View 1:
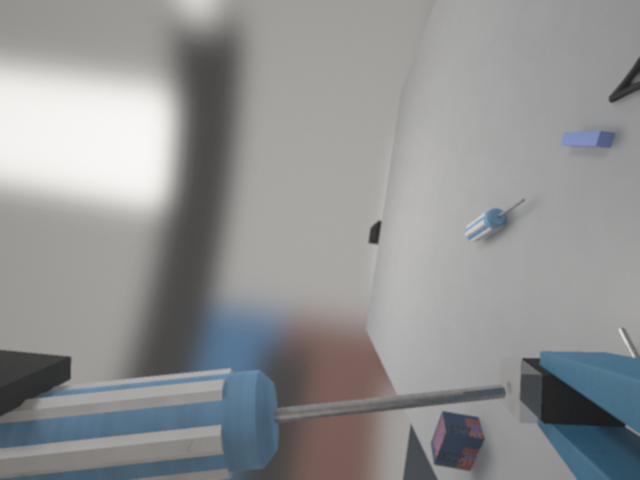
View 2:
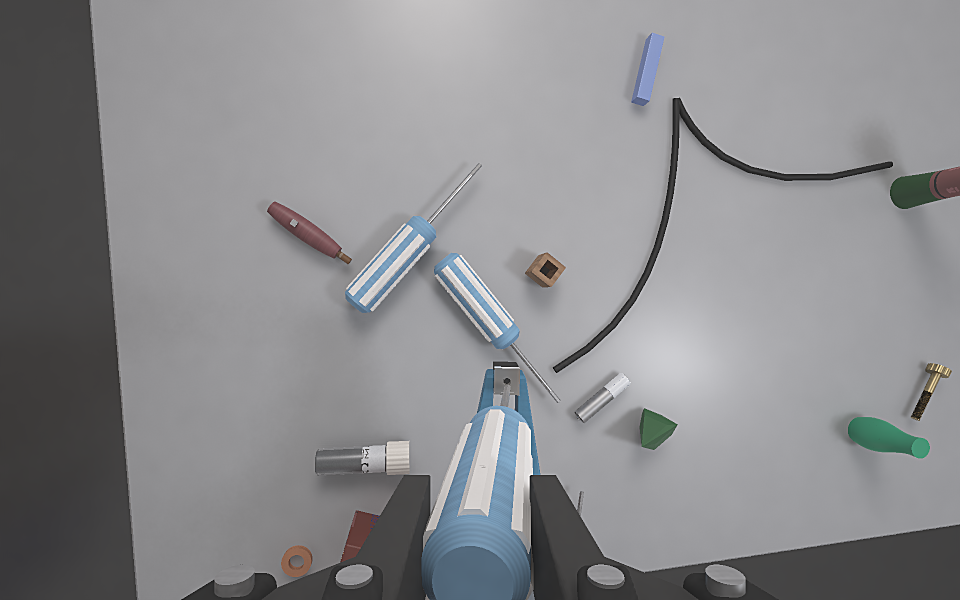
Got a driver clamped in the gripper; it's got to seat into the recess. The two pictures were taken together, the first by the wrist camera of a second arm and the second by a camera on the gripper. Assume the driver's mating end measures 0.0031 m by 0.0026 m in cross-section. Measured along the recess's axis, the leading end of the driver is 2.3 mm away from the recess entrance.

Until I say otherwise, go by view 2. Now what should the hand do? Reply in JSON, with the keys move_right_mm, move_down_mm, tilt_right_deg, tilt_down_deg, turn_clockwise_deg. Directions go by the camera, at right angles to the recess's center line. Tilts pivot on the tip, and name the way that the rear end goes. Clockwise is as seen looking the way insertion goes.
{"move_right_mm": 0.0, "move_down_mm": -2.3, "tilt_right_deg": 6, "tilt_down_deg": -6, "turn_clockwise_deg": -3}
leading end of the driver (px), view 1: (503, 391)
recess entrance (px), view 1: (509, 388)
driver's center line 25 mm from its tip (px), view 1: (398, 402)
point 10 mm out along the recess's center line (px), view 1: (467, 386)
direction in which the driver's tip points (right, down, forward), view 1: [1.00, -0.09, 0.04]
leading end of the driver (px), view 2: (507, 387)
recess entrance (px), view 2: (507, 381)
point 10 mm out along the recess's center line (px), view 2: (508, 385)
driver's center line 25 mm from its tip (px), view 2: (504, 405)
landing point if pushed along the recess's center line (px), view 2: (507, 386)
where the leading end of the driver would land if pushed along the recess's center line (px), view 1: (513, 391)

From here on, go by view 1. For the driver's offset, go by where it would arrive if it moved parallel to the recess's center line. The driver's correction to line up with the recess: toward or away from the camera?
Away

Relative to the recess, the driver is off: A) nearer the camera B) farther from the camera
A
